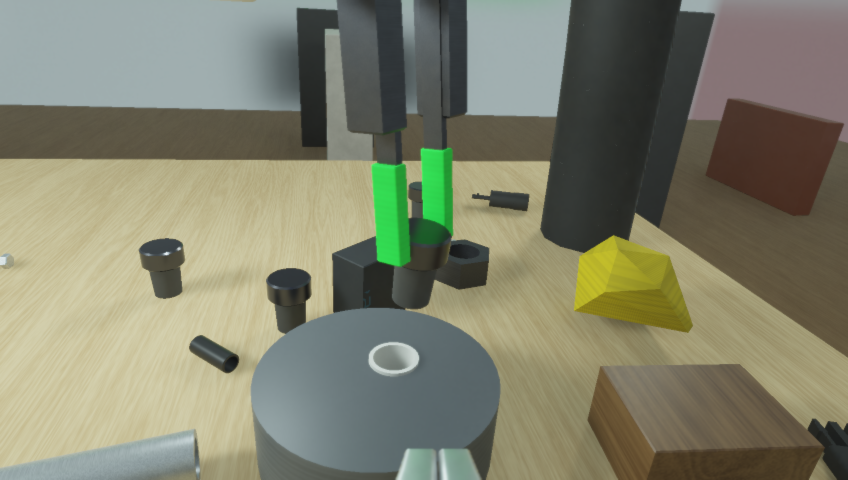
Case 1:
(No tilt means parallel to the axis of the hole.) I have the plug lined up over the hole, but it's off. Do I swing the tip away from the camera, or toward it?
Toward the camera.

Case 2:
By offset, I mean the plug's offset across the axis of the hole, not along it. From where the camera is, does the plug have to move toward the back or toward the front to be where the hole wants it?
front

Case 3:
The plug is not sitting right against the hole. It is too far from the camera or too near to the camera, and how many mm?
Too far from the camera, by 9 mm.

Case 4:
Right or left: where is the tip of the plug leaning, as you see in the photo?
left

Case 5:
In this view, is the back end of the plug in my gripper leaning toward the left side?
No

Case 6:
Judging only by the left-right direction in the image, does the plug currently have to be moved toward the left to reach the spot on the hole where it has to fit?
Yes

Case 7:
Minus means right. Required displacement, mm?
6 mm

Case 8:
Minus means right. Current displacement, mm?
-6 mm
